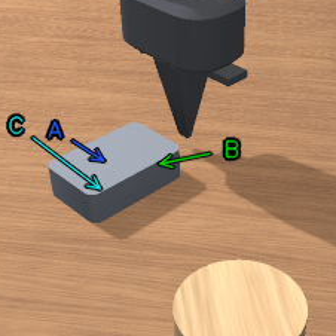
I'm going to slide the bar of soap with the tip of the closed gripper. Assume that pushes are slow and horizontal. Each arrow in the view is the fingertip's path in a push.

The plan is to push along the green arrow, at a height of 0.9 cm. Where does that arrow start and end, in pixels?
From (210, 153) to (160, 163)

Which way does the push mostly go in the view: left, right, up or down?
left

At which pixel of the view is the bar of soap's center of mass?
(116, 169)

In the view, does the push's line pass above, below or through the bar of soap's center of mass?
Through it

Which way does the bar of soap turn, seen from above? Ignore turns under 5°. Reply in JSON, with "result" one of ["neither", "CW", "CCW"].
{"result": "neither"}
